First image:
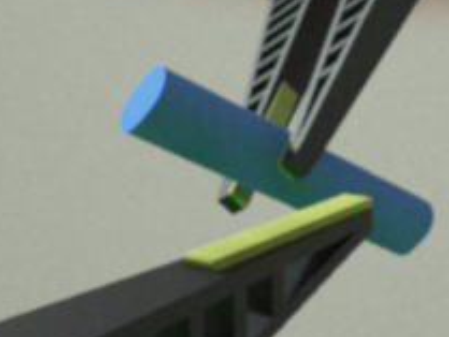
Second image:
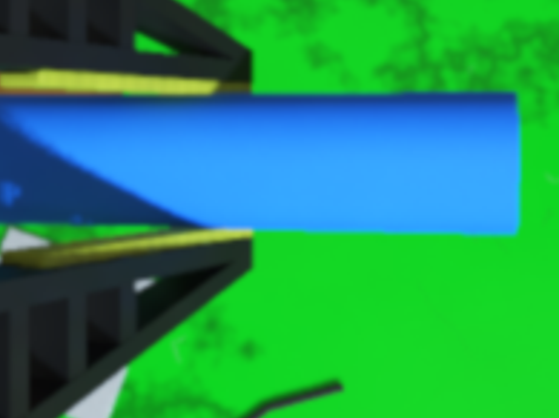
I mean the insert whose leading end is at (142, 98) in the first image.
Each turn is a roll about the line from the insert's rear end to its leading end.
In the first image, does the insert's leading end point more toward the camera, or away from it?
toward
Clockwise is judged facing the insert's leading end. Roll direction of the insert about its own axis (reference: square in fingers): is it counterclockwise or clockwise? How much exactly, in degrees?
counterclockwise, 26 degrees
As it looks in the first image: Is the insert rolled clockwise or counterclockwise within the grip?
counterclockwise
